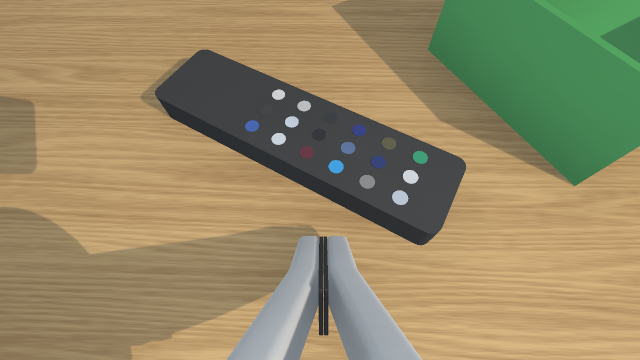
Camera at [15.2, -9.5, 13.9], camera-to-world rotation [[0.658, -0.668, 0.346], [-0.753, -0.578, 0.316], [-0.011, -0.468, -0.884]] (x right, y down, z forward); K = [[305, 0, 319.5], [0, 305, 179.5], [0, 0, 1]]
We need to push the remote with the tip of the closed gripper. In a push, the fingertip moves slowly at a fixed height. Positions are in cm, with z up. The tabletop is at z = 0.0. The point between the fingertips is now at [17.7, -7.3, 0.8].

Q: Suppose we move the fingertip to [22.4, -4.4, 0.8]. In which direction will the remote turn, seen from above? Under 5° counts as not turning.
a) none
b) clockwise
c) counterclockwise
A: c

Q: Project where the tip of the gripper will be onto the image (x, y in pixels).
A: [341, 149]

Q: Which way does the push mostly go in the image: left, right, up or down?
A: up

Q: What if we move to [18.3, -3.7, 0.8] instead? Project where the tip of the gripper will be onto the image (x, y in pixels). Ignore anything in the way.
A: [275, 195]

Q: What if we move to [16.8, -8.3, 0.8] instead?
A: [326, 285]

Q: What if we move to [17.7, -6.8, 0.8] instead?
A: [315, 247]

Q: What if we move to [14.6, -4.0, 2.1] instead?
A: [207, 249]

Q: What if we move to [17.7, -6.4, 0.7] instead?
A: [307, 241]
